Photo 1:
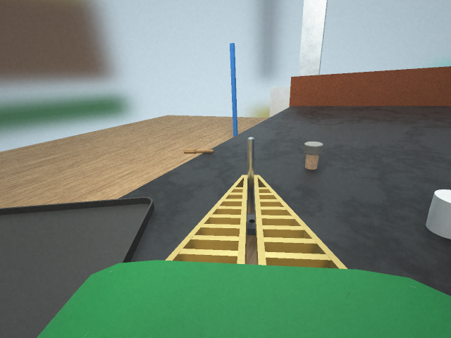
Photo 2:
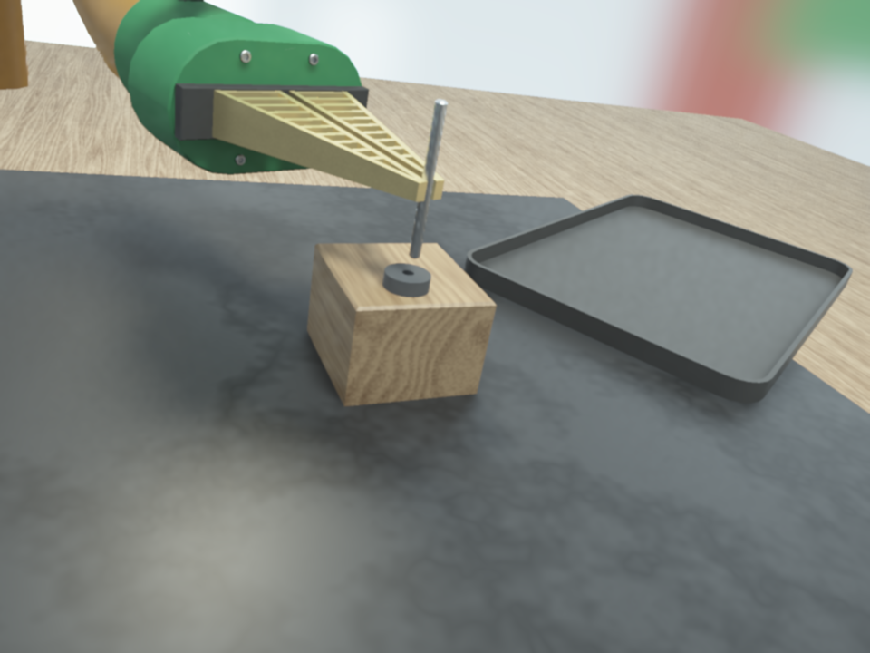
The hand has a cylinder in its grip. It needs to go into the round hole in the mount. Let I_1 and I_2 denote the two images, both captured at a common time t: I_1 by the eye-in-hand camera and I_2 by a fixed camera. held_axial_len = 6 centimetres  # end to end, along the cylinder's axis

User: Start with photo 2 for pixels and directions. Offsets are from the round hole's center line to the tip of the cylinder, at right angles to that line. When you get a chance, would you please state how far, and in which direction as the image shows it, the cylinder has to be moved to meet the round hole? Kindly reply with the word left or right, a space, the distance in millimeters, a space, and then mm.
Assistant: left 1.4 mm
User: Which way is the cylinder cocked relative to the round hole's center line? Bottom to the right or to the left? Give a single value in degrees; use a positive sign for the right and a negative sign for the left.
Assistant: -1
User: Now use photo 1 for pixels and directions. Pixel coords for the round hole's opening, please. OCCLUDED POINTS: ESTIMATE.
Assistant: [252, 221]
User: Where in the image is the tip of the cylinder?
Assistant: [250, 213]
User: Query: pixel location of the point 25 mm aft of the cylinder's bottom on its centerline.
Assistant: [250, 184]
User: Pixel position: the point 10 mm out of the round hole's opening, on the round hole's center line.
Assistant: [252, 210]
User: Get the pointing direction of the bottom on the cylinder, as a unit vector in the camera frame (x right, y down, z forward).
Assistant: [0.04, 0.93, 0.36]
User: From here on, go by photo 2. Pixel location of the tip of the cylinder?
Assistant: [414, 257]
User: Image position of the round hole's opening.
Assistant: [408, 272]
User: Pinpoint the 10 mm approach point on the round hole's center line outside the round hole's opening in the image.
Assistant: [411, 248]
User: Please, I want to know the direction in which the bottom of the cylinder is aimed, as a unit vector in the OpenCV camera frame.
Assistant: [-0.18, 0.86, 0.48]
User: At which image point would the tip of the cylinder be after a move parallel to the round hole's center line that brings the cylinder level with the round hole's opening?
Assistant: [411, 273]
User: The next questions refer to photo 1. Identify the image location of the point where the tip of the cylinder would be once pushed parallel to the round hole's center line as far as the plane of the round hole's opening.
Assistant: [250, 220]
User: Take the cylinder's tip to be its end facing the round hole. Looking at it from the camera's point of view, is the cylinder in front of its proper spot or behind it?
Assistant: behind
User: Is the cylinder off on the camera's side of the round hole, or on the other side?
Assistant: the other side
